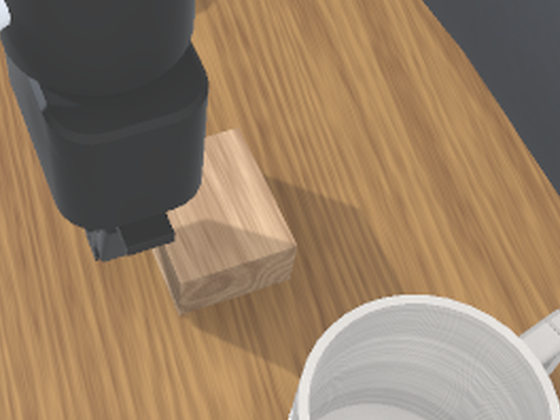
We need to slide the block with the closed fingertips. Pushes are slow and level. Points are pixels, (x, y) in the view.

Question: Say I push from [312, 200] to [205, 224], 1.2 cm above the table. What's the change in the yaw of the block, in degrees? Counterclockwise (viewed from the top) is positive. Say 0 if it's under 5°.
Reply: 0

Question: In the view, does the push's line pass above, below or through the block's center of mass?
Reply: Through it

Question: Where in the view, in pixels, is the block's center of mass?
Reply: [209, 219]
